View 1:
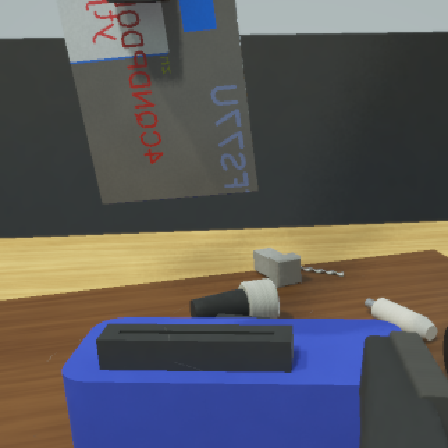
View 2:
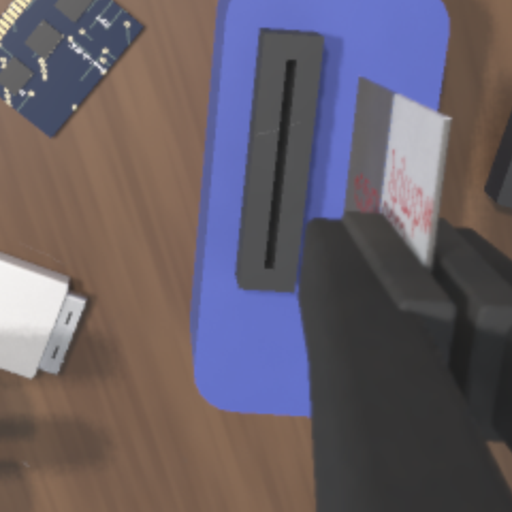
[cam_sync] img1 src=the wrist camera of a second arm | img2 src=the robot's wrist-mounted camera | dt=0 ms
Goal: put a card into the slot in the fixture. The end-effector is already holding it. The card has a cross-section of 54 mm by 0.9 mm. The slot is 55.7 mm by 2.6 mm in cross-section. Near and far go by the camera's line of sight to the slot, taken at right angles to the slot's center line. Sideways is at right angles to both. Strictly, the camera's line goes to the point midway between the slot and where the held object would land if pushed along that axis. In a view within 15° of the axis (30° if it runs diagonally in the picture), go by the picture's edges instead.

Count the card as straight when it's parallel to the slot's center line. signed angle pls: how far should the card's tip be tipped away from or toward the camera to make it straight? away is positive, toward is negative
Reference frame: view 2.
-6°

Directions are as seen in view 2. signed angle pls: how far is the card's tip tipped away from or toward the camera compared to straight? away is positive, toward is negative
+6°

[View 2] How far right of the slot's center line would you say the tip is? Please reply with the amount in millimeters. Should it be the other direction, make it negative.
9.1

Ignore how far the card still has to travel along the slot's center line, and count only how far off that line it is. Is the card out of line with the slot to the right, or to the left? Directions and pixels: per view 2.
right

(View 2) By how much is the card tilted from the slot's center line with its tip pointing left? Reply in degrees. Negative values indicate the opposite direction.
-1
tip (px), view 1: (179, 197)
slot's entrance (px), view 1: (196, 332)
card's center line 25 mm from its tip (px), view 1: (166, 123)
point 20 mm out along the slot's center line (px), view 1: (192, 279)
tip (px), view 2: (346, 202)
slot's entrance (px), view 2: (280, 167)
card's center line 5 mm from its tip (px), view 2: (349, 207)
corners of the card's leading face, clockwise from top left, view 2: (357, 82), (362, 83), (335, 317), (331, 316)
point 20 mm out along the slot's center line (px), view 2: (290, 187)
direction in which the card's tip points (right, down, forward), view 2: [0.07, -0.19, 0.98]
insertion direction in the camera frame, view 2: [0.00, -0.28, 0.96]
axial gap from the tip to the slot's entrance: 46.4 mm
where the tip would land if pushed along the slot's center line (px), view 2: (313, 154)
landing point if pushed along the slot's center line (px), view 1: (189, 323)
